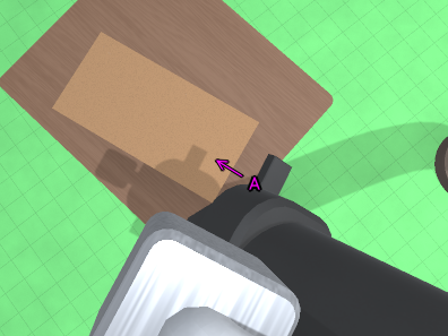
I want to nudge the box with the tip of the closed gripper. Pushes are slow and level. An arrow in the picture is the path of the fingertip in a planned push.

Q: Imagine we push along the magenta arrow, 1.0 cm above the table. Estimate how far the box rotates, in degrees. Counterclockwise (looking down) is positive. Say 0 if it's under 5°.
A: 0
